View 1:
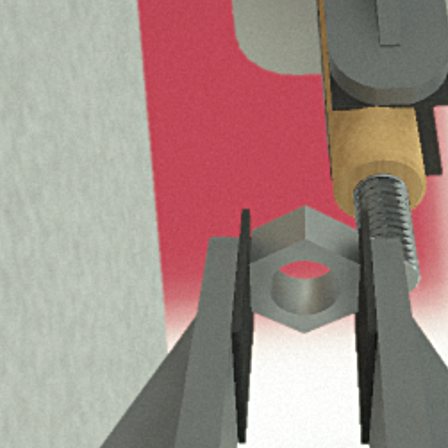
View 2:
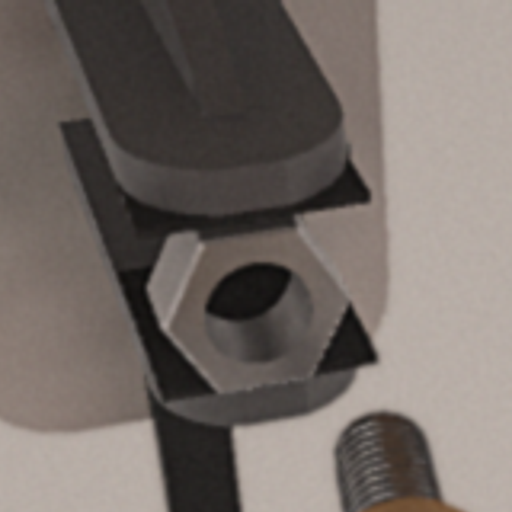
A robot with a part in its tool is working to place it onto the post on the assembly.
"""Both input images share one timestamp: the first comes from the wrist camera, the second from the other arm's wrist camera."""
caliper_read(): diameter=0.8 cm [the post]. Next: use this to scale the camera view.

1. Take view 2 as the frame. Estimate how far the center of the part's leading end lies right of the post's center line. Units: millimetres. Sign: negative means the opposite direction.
-7.5
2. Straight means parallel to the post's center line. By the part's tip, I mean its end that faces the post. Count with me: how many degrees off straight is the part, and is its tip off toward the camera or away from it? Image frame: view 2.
3 degrees, away from the camera.
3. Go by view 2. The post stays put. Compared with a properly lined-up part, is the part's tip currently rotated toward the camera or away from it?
The tip is rotated 3° away from the camera.
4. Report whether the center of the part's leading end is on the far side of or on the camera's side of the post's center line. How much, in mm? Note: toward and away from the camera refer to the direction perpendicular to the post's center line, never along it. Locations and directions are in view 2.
Camera's side, 12.2 mm
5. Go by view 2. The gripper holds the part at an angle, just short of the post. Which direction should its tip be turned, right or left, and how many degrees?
Left, 9 degrees
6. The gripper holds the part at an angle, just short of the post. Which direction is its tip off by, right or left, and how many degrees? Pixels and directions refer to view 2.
Right, 9 degrees
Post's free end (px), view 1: (391, 280)
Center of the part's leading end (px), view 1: (304, 252)
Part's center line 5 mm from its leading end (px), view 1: (304, 278)
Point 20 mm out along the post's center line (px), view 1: (406, 407)
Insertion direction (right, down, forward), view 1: [-0.03, -0.78, 0.62]
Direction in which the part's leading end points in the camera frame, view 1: [0.01, -0.68, 0.74]
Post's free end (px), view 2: (380, 451)
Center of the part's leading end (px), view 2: (258, 314)
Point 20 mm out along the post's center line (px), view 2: (355, 333)
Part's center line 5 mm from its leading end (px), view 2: (244, 283)
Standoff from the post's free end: 2.3 mm
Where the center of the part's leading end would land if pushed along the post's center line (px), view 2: (260, 328)
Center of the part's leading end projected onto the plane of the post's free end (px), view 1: (304, 238)
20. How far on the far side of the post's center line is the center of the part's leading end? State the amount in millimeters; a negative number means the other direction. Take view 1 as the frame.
-9.6
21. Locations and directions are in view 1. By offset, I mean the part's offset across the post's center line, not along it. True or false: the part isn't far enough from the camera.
True
